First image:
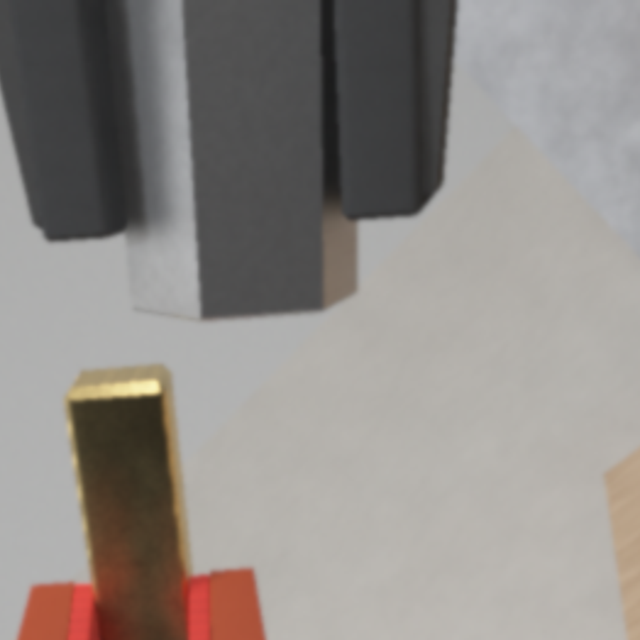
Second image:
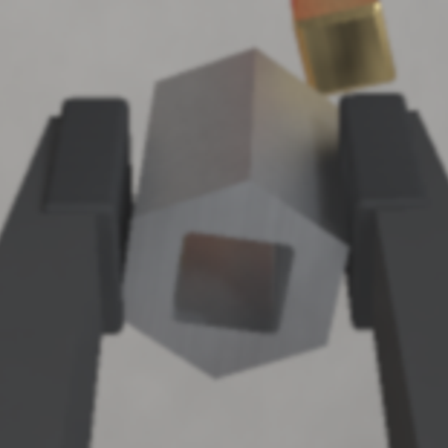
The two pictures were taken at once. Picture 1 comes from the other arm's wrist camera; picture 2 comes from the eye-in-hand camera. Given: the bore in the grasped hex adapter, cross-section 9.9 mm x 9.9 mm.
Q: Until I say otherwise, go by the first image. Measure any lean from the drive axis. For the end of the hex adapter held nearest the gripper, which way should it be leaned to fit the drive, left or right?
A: left

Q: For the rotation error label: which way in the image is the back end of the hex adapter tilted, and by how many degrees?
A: Right, 2°

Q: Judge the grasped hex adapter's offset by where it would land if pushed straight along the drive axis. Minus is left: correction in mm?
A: -12.8 mm

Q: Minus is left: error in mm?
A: 12.8 mm

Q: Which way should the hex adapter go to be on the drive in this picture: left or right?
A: left

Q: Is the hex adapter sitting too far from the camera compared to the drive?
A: Yes
